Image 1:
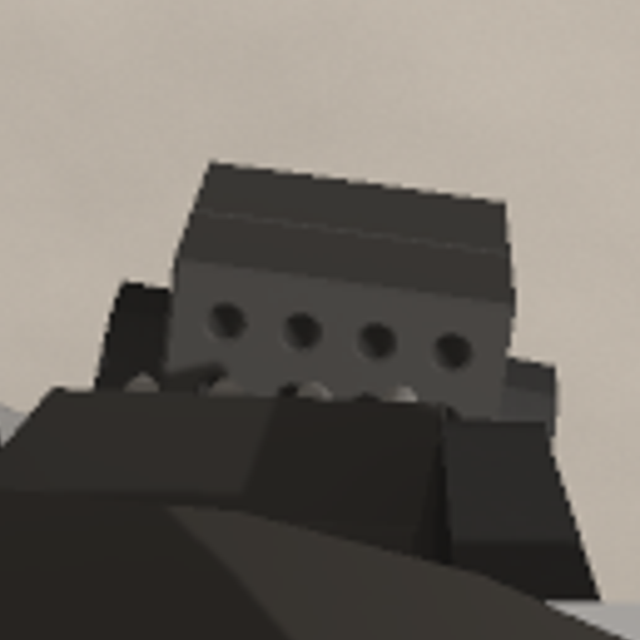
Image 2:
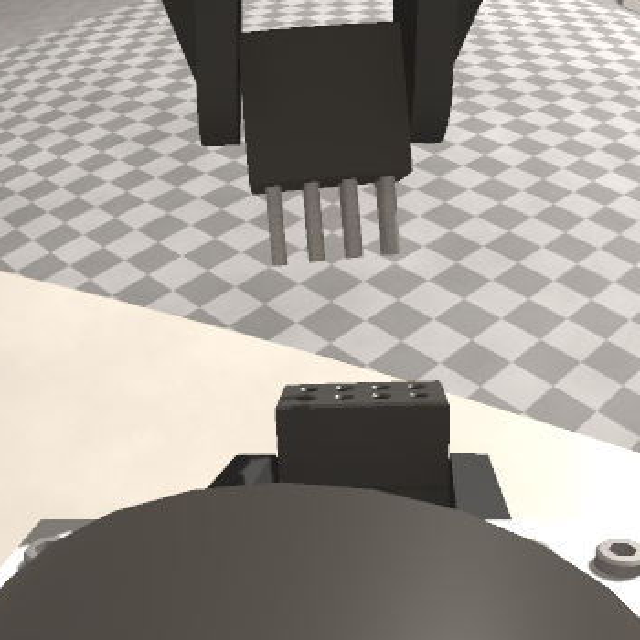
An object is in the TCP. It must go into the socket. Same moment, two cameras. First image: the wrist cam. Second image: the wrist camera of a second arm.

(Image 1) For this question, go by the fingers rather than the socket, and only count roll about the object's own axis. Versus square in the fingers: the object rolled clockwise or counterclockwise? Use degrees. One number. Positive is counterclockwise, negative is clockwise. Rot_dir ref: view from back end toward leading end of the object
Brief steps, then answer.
Across its leading end, its midline runs from (130, 432) to (411, 444)
Square in the fingers, that would run from (130, 432) to (411, 443)
So it's rolled about 0°
Answer: 0
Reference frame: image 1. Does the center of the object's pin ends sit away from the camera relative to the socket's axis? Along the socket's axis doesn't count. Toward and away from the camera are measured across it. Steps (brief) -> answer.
Image 1: leading end at (270, 438), socket at (332, 373)
Image 2: leading end at (335, 259), socket at (362, 392)
Let g be the gap along the axis, d the offset away from image 1's camera, and s the offset to the right in image 1
s ≈ -3.3 mm
In image 1 it looks 4.2 mm out along the axis: 0.35 g + 0.94 d + 0.03 s = 4.2
In image 2 it looks 18.4 mm out along the axis: 0.97 g - 0.24 d - 0.01 s = 18.4
Solving: g = 18.4 mm, d = -2.3 mm
Answer: No
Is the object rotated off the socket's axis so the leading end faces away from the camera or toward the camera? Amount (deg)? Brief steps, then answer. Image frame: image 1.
If it were straight, the object would be seen about 22° from end-on
It's seen about 18° from end-on
Its back end leans 22 - 18 = 4° toward the camera, so its leading end points away from the camera
Answer: Away, 4°
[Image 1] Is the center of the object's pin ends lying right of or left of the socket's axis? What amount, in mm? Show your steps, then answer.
Leading end at (270, 438), socket at (332, 373)
Gap along the axis ≈ 18.4 mm
Pushed straight in, it lands at (288, 336)
Its miss has a component of 48.9 px left
Scale that way ≈ 14.93 px/mm
Offset = 48.9 / 14.93 = 3.3 mm
Answer: Left, 3.3 mm
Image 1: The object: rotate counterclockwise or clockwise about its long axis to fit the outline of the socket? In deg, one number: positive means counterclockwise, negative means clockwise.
-7
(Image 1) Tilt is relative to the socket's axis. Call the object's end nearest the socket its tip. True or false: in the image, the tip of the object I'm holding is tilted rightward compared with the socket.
True
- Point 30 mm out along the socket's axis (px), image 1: (309, 562)
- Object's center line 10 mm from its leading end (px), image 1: (247, 489)
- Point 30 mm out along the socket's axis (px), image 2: (357, 174)
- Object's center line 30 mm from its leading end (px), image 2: (317, 48)
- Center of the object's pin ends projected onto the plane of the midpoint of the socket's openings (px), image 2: (339, 389)
